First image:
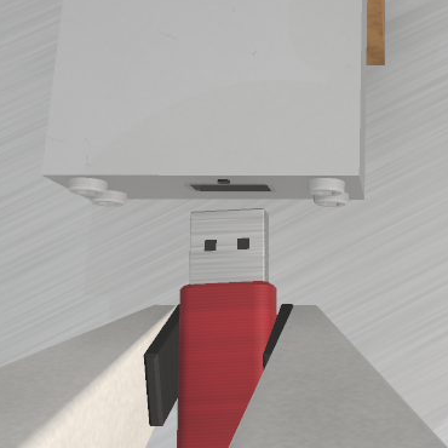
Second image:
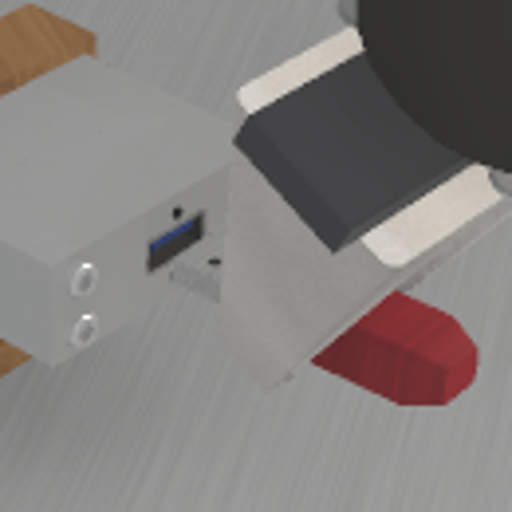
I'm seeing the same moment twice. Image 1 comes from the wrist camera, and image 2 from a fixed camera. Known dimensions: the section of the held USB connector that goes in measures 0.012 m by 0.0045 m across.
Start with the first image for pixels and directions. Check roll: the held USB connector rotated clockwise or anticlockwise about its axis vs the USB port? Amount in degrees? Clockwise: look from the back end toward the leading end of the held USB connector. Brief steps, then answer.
Across its leading end, its midline runs from (193, 214) to (266, 210)
Matched to the USB port, that would run from (193, 214) to (266, 210)
So it's rolled about 0°
Final answer: 0°
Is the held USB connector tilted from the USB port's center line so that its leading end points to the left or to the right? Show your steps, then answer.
Leading end at (230, 212)
30 mm back along its center line: (229, 403)
If it were straight, that would be at (218, 403)
The difference has a component of 10.4 px to the right
At about 6.62 px/mm, that's 10.4 / 6.62 = 1.6 mm
Its back end leans asin(1.6 / 30) = 3° that way, so its leading end points to the left
Final answer: left
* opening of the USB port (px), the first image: (231, 187)
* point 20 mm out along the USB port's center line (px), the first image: (223, 310)
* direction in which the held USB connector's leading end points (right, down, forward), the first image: [-0.05, -0.96, 0.26]
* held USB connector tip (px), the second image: (195, 253)
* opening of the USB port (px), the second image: (175, 242)
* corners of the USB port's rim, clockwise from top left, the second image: (148, 244), (203, 212), (202, 240), (148, 273)
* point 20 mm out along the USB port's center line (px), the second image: (274, 293)
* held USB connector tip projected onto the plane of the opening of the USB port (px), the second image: (176, 243)
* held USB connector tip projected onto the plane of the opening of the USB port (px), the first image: (231, 188)
